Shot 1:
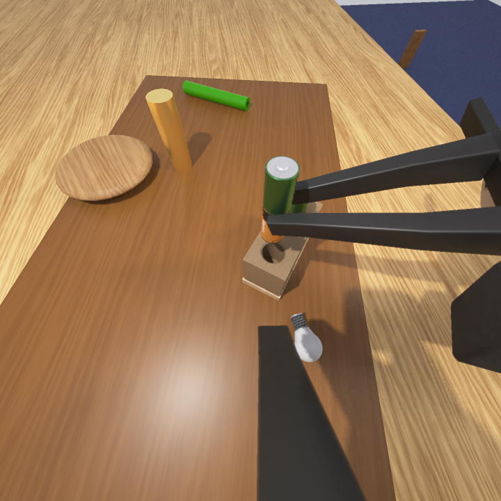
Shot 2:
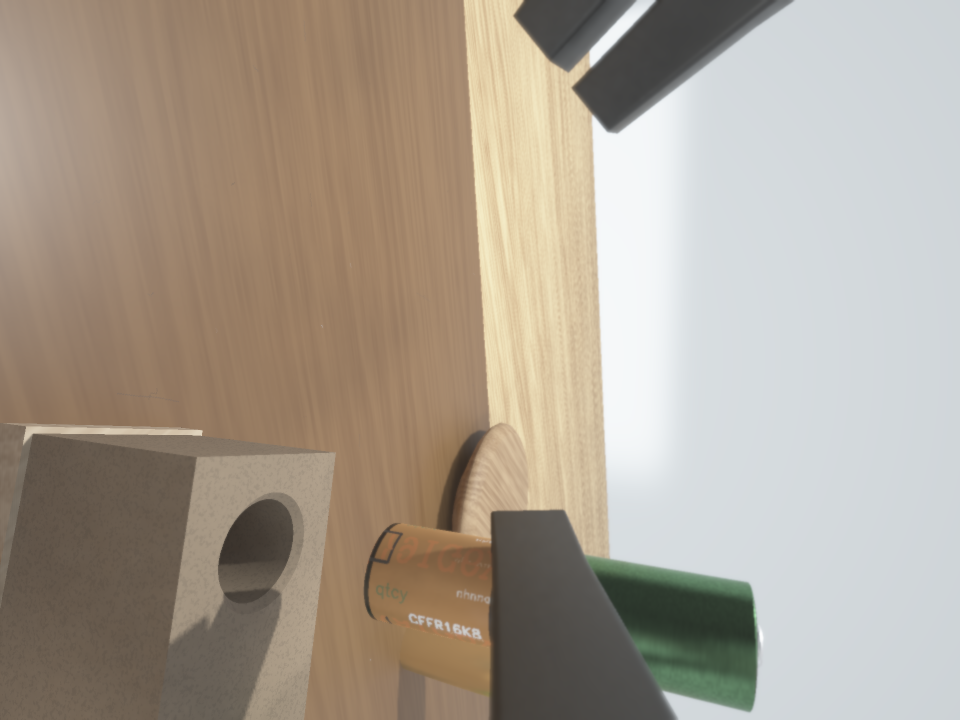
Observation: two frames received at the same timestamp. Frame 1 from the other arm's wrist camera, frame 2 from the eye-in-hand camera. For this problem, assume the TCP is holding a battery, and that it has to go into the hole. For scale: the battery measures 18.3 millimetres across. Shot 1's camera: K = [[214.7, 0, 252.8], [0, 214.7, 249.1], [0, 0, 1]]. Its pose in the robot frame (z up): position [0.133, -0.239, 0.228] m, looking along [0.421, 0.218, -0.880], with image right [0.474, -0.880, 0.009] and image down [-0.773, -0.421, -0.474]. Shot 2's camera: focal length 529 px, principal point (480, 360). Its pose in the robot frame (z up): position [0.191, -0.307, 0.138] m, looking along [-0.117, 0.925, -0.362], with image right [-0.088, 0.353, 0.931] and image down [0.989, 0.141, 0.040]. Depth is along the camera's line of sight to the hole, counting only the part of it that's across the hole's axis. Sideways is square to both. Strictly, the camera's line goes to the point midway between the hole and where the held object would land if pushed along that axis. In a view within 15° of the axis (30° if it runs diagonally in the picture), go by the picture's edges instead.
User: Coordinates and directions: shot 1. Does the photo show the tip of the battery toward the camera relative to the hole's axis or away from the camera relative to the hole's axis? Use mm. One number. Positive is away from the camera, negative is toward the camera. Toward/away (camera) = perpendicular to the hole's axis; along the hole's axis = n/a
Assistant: 1
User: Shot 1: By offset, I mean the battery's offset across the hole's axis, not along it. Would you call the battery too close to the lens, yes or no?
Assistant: No
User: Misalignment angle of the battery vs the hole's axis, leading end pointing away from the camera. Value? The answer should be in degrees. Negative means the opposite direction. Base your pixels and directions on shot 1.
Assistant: 0
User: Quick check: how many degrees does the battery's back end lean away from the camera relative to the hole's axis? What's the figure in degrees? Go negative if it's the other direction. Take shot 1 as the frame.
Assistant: 0
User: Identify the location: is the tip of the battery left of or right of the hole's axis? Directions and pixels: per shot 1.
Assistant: Left
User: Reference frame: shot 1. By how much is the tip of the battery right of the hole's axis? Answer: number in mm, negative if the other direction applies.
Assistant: -4
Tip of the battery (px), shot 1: (272, 233)
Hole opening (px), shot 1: (273, 251)
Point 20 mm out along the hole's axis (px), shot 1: (275, 240)
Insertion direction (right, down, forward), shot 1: [-0.01, 0.47, 0.88]
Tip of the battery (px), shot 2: (387, 569)
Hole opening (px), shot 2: (265, 551)
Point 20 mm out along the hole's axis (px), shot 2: (344, 568)
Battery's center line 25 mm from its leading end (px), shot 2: (506, 594)
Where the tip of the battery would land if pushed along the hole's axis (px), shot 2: (277, 546)
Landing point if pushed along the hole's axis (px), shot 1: (269, 250)
